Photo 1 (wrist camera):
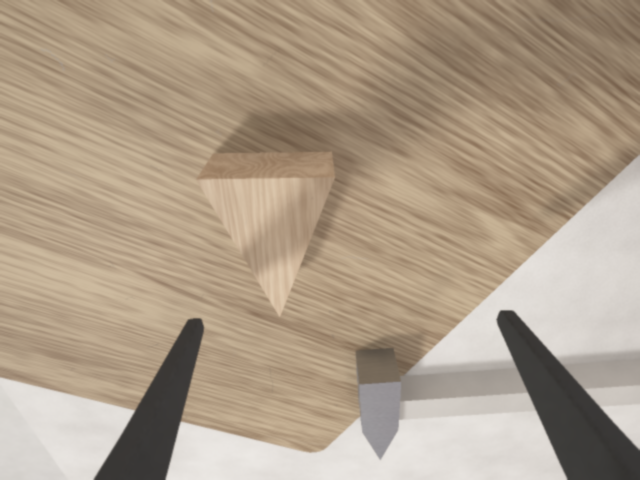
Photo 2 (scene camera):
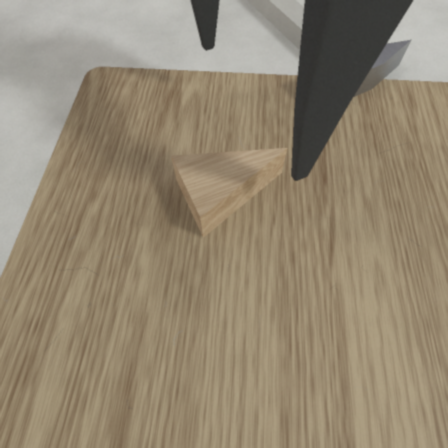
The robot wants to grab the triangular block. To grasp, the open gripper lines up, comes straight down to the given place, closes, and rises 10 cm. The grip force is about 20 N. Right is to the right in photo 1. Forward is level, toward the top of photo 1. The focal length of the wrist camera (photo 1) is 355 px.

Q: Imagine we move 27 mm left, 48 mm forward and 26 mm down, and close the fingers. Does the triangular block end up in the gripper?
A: Yes.
